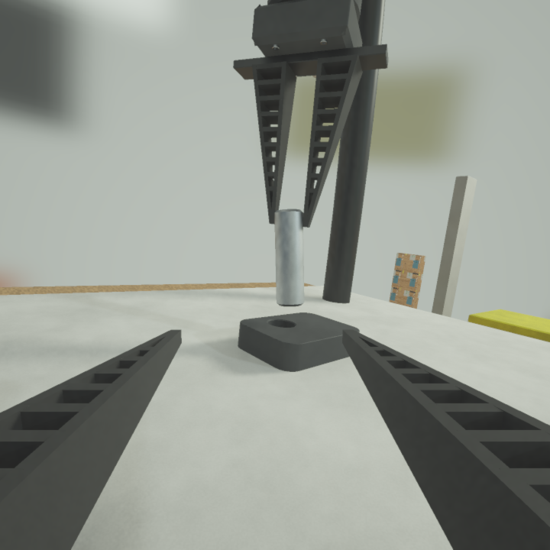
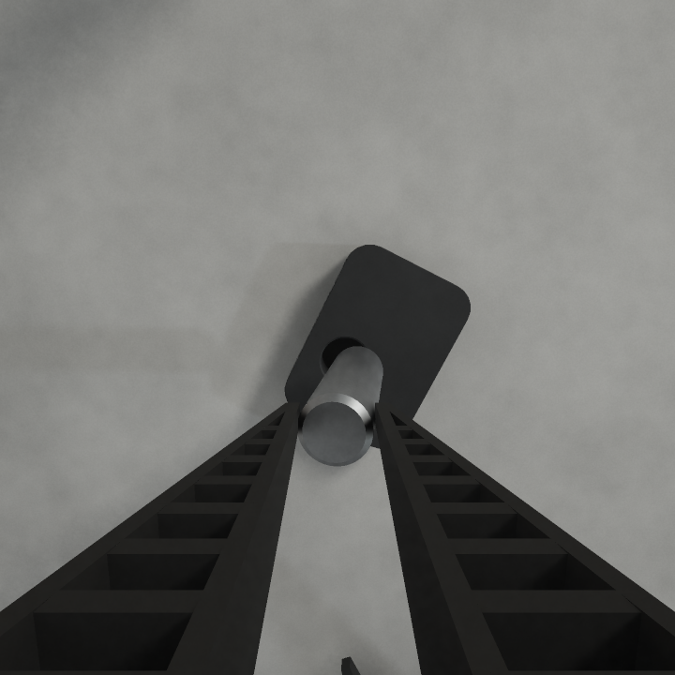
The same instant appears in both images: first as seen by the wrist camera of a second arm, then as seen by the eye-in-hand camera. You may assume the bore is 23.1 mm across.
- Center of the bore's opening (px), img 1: (281, 323)
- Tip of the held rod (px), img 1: (290, 304)
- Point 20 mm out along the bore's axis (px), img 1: (284, 299)
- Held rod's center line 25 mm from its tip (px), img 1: (289, 273)
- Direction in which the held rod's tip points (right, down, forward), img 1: [0.03, 0.99, 0.10]
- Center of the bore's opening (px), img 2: (344, 361)
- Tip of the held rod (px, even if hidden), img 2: (358, 370)
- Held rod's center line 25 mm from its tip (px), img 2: (352, 385)
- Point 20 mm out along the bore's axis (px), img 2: (345, 371)
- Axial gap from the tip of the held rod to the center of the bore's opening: 16.5 mm
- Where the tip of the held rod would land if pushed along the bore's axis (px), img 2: (356, 361)
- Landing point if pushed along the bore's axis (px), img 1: (288, 324)

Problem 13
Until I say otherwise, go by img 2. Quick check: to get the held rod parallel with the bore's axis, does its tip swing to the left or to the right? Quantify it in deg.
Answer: 8 deg left
